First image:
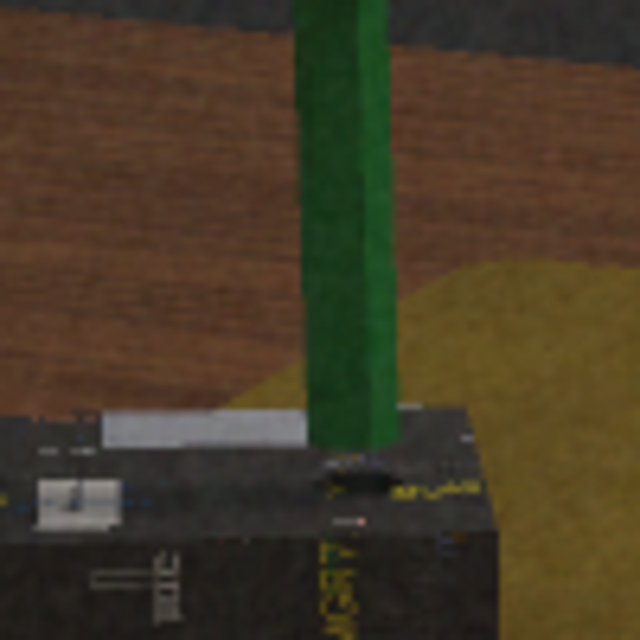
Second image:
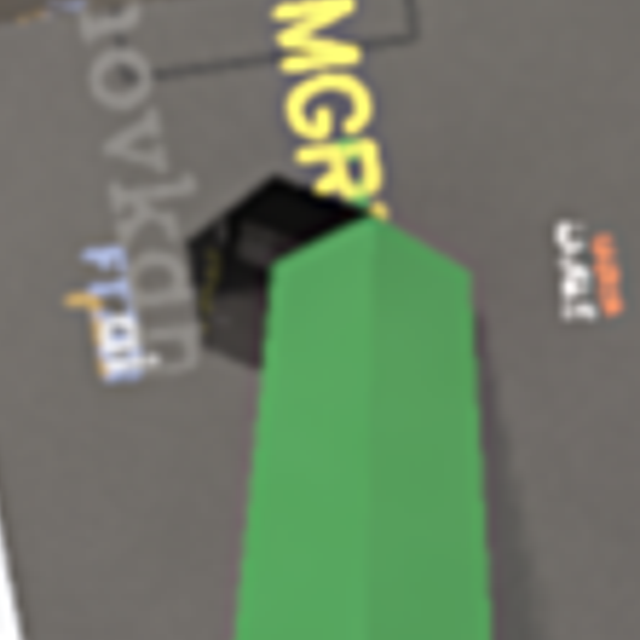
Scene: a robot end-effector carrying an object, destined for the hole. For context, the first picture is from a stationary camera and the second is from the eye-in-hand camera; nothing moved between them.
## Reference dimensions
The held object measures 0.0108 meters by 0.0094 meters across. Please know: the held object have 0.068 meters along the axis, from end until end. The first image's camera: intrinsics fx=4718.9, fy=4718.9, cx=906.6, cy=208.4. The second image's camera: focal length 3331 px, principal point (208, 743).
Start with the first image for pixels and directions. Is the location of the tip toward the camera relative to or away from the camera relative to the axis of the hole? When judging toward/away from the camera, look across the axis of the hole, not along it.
toward
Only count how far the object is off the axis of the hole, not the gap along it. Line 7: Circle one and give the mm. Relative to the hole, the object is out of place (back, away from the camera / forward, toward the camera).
Forward, toward the camera, 4.0 mm
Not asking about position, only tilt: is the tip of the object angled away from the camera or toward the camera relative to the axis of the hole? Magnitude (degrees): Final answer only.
0°
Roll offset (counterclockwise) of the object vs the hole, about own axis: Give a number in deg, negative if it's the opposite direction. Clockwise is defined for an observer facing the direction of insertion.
-10
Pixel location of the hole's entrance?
(357, 483)
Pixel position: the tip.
(353, 440)
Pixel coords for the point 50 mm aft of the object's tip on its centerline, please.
(340, 18)
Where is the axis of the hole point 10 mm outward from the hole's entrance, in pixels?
(357, 401)
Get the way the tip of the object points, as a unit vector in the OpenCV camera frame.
[0.00, 0.97, 0.24]
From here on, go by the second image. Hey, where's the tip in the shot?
(369, 322)
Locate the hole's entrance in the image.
(290, 282)
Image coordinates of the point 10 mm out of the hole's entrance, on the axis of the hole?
(283, 344)
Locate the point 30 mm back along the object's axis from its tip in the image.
(363, 567)
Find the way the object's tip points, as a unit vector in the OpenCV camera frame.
[0.05, -0.44, 0.89]
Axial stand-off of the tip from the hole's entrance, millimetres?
6.5 mm
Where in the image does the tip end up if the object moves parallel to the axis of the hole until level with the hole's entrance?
(371, 282)
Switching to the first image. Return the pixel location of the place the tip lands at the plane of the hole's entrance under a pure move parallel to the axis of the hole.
(354, 493)
